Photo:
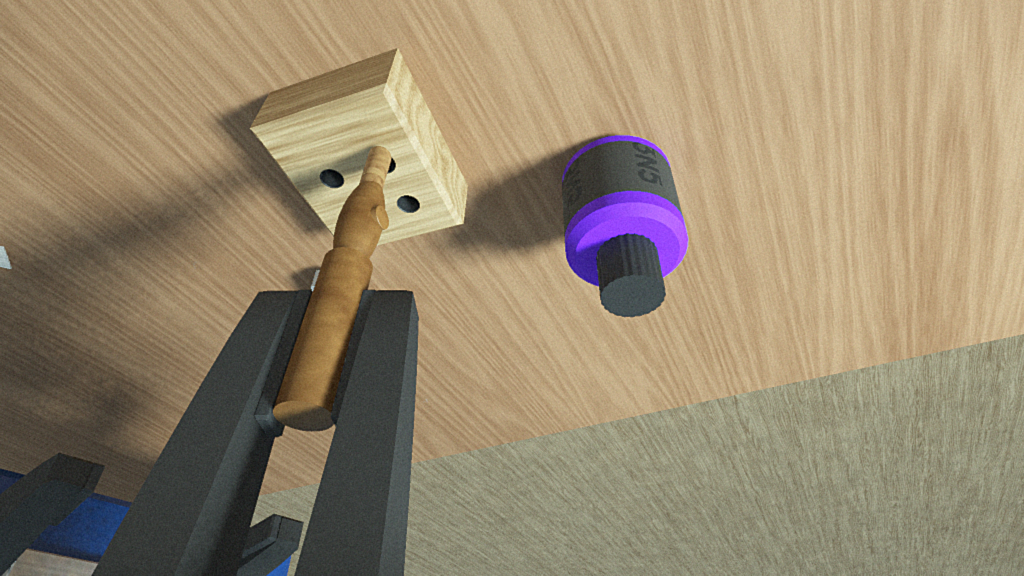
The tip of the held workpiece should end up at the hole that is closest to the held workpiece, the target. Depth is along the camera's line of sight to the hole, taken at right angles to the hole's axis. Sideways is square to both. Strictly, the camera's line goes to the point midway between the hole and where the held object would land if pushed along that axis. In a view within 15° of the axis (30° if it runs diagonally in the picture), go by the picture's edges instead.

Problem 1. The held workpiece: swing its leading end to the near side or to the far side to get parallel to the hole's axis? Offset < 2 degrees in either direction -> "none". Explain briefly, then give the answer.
If it were straight, the held workpiece would be seen about 38° from end-on
It's seen about 38° from end-on
Its rear end leans 38 - 38 = 0°
=> none
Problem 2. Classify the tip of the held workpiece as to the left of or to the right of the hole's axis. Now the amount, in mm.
left, 1.1 mm
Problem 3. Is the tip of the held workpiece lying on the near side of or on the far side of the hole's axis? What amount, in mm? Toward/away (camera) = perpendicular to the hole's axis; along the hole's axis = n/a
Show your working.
Leading end at (380, 154), hole at (383, 163)
Gap along the axis ≈ 0.9 mm
Pushed straight in, it lands at (381, 152)
Its miss has a component of 10.1 px to the near side
Scale that way ≈ 3.73 px/mm
Offset = 10.1 / 3.73 = 2.7 mm
=> near side, 2.7 mm
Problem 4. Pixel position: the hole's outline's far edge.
(381, 172)
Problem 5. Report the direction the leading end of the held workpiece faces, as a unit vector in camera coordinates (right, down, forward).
[0.03, -0.74, 0.67]
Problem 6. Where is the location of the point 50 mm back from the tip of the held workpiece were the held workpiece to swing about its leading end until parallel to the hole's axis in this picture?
(324, 346)
